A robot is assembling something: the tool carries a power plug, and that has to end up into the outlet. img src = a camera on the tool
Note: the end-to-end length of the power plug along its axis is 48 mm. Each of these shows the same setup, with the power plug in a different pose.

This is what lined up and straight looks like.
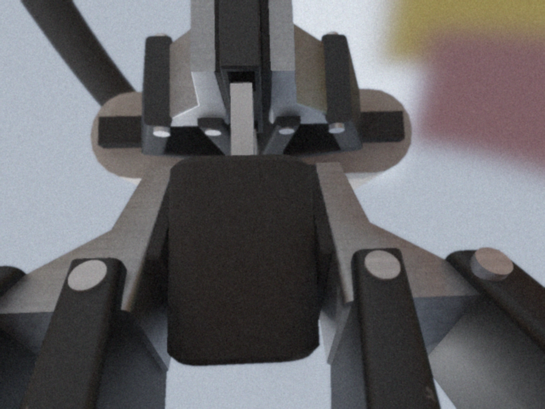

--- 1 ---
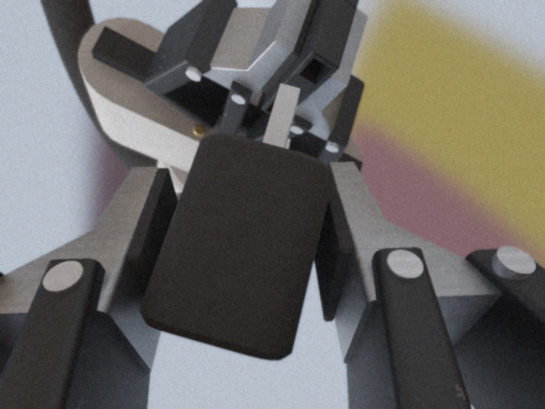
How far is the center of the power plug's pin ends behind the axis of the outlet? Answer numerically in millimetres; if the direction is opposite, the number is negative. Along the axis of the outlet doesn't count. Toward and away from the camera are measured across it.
-6.9
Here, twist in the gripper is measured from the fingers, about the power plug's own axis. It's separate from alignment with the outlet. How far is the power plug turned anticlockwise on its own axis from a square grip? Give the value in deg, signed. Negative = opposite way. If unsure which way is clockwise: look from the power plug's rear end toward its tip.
-1
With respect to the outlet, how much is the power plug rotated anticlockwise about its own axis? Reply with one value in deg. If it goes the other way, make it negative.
22

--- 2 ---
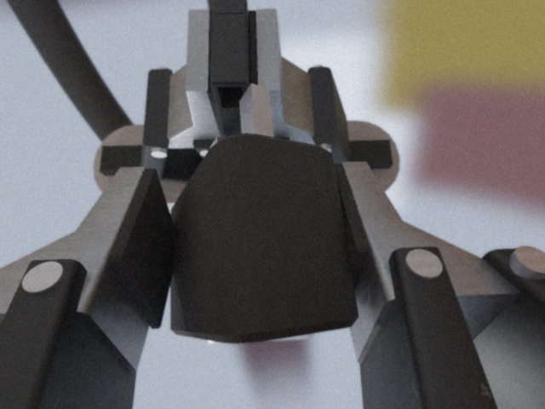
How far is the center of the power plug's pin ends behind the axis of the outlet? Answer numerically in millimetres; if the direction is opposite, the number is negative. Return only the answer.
-3.1
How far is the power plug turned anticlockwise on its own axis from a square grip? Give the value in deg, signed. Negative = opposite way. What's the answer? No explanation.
-26
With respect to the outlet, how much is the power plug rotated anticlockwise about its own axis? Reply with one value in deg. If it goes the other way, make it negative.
-26

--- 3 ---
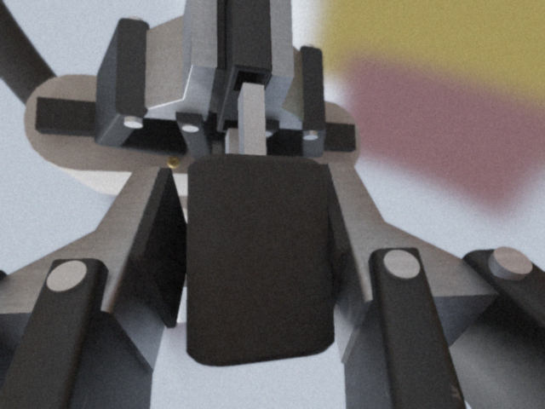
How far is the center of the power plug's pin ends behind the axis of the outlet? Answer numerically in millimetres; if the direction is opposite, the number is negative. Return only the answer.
-0.2
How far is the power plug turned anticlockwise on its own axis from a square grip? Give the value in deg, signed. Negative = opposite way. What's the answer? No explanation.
-14
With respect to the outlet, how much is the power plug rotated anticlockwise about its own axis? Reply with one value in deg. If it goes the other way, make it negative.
0

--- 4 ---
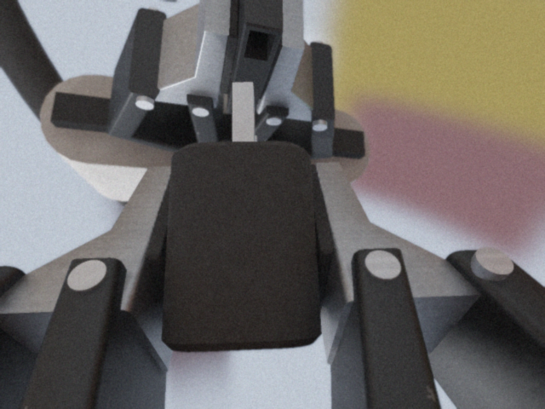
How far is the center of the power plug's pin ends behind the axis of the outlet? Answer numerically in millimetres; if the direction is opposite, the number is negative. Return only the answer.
3.5
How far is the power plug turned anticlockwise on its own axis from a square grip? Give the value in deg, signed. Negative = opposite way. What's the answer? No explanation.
0
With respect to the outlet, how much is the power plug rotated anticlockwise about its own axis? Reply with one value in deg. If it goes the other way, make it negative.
13
